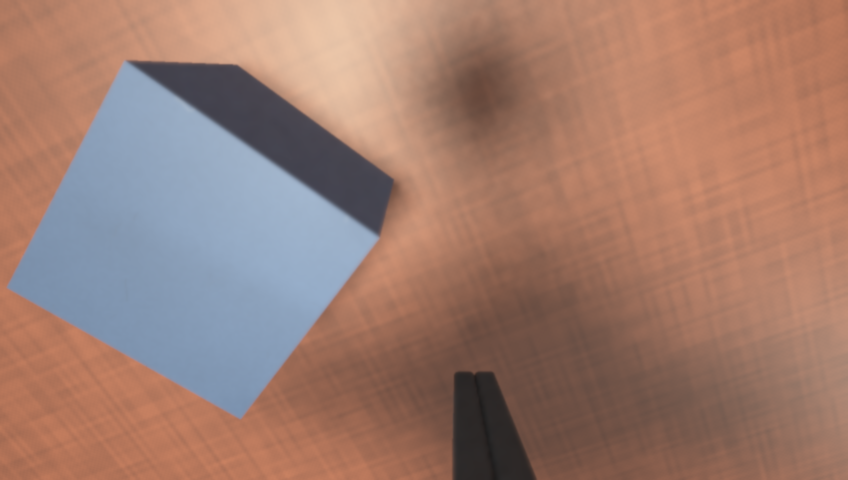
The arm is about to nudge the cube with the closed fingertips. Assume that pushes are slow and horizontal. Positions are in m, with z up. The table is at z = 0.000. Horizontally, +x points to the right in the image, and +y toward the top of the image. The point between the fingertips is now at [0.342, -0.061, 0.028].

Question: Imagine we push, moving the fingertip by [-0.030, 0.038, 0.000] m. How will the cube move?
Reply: It slides, and turns counterclockwise by about 30° (seen from above).

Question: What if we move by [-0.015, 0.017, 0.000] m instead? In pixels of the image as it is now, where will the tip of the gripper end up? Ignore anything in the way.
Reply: [393, 325]

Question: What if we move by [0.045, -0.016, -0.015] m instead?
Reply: [651, 414]
